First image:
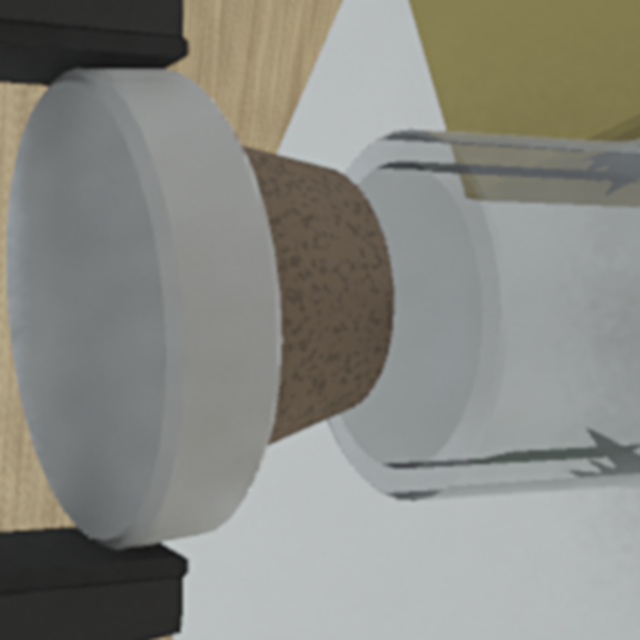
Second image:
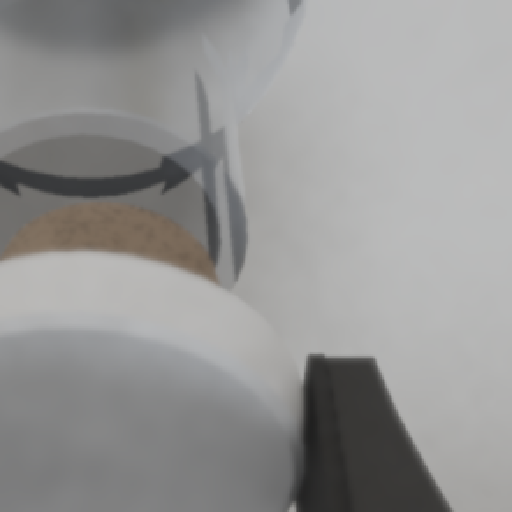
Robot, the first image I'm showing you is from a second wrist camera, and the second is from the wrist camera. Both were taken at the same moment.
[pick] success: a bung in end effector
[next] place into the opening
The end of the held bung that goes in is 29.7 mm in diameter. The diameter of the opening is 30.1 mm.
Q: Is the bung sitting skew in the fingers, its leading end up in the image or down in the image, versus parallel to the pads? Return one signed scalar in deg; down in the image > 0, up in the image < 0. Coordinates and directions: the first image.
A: -5
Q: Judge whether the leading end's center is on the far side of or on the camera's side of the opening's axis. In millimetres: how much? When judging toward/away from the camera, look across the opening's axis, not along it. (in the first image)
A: 0.5 mm to the far side
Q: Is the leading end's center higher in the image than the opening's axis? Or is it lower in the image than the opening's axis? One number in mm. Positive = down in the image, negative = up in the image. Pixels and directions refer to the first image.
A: -2.4
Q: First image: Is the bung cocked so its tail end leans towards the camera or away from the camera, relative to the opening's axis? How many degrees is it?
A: 4° towards
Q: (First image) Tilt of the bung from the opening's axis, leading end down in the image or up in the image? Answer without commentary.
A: up
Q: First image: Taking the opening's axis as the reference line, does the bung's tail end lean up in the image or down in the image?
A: down
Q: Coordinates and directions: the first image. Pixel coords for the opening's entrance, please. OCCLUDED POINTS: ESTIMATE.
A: (391, 315)
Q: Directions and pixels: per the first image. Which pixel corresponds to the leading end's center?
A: (322, 290)
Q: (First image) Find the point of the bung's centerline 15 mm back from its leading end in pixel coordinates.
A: (181, 302)
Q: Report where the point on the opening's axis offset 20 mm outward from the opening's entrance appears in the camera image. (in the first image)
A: (201, 315)
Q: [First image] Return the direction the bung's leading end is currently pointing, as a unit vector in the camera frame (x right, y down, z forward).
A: [0.90, -0.08, 0.42]
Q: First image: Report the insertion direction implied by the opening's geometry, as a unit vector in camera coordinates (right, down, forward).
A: [0.93, 0.00, 0.36]
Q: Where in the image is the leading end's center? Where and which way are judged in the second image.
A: (108, 285)
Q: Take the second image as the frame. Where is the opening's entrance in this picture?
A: (86, 246)
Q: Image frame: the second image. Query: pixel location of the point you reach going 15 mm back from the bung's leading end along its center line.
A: (96, 389)
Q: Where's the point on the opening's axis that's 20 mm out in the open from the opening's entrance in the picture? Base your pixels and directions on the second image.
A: (84, 369)
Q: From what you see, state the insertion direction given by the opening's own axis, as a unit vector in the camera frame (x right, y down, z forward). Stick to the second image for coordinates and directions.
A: [0.01, -0.71, 0.71]
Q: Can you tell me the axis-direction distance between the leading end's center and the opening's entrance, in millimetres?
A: 7.3
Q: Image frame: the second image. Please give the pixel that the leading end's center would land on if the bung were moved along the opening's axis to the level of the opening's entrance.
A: (107, 243)
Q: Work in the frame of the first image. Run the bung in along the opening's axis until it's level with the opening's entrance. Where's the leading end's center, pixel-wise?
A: (388, 290)
